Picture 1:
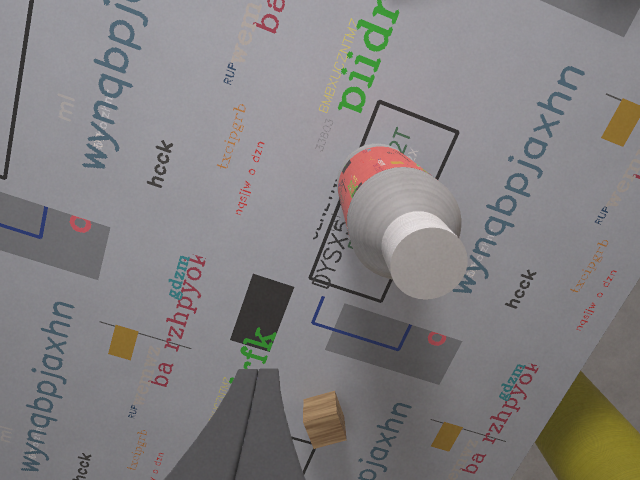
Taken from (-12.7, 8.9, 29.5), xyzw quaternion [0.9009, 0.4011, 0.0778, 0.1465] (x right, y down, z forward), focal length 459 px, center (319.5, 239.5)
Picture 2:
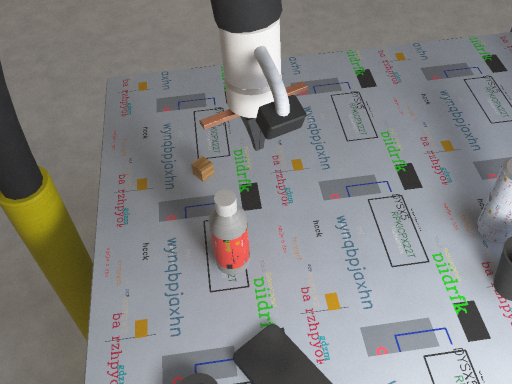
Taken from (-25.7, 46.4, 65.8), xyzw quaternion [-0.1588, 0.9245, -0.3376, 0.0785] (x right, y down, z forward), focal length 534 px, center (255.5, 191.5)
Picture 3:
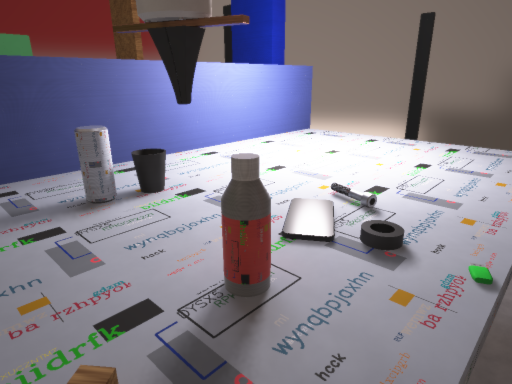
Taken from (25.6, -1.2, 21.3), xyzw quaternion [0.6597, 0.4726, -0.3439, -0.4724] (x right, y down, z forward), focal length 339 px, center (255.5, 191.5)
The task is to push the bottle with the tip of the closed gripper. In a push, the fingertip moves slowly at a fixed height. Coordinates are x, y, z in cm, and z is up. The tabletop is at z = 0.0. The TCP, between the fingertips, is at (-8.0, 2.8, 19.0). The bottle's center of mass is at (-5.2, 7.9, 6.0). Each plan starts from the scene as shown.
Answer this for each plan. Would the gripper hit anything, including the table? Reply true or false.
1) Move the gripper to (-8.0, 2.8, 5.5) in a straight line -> true
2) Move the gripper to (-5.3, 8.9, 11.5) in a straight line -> true
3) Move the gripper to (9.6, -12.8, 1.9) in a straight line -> false
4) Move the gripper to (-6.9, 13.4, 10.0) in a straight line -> false
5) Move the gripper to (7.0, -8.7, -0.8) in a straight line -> true
